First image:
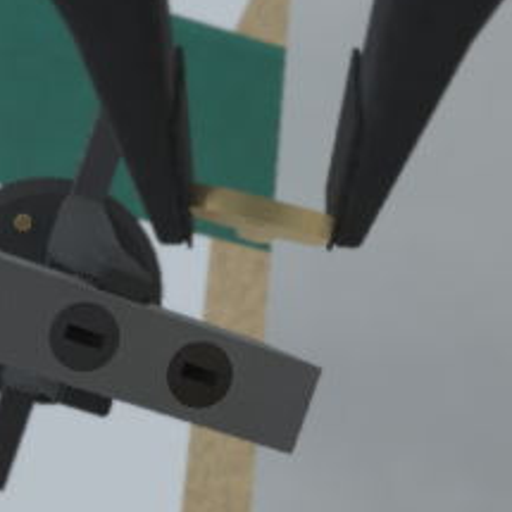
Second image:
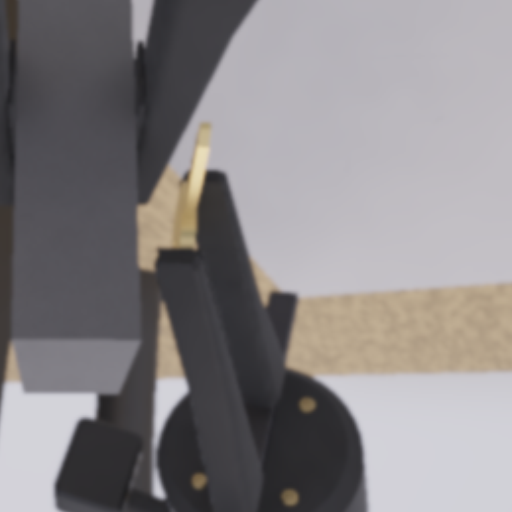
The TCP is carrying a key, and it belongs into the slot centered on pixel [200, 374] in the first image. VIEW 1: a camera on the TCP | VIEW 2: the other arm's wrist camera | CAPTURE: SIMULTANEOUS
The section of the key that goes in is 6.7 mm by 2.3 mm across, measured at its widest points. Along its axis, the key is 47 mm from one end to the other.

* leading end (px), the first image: [256, 236]
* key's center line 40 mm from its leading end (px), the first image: [261, 214]
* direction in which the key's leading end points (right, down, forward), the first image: [0.01, -0.02, 1.00]
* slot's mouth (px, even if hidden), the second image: [72, 127]
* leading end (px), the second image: [205, 125]
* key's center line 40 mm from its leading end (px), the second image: [181, 240]
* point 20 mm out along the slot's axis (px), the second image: [70, 168]
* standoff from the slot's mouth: 1 mm
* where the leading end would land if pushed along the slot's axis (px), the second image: [206, 123]
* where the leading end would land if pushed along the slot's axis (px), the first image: [255, 235]

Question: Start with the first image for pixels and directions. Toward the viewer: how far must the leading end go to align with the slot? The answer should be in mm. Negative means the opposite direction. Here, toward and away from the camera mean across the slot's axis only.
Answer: 1

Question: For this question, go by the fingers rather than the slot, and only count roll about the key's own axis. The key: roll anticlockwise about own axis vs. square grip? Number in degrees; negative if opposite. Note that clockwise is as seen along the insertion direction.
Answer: -13

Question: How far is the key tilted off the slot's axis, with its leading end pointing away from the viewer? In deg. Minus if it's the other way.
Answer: 17
